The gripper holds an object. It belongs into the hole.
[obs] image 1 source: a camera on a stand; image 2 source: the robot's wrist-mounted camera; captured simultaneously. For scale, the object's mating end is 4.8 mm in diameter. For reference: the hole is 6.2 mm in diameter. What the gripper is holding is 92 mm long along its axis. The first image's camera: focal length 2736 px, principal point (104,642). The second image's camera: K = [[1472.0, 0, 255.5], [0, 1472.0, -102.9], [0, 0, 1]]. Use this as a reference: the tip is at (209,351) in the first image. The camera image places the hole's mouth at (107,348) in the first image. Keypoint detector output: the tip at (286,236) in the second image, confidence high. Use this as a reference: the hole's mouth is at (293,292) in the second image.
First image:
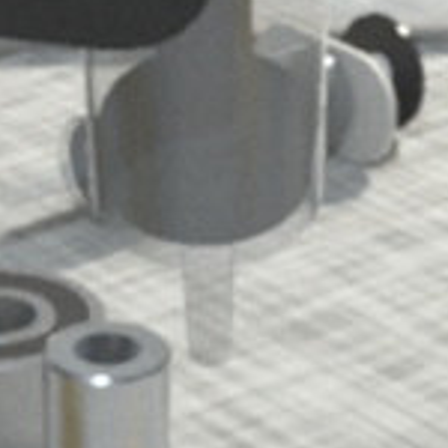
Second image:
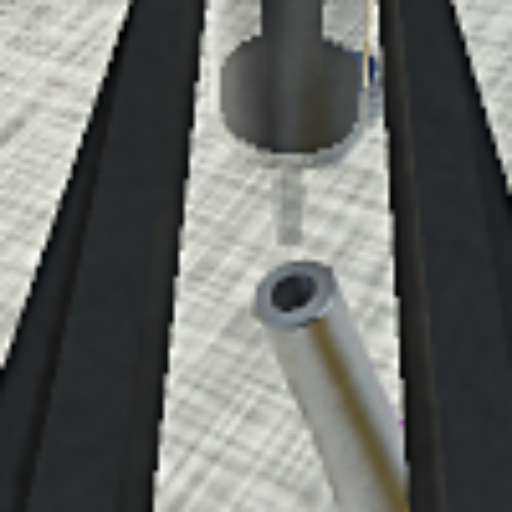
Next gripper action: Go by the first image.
Tilt the object's top 2° right and 19° away from the camera, pivoting on its tip. Shift the object 9.1 mm left and 1.5 mm away from the camera. Then slide it straight in.
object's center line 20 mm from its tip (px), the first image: (206,184)
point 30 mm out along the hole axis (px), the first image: (108,26)
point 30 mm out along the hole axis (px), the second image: (215,121)
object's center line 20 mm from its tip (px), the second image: (289,118)
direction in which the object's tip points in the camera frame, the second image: [-0.01, 0.86, 0.51]
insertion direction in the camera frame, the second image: [0.32, 0.80, 0.50]
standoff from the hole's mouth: 0.7 mm
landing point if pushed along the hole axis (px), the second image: (288,240)
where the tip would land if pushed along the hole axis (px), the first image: (209,358)

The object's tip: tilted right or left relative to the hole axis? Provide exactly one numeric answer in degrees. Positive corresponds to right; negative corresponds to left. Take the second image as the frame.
-19
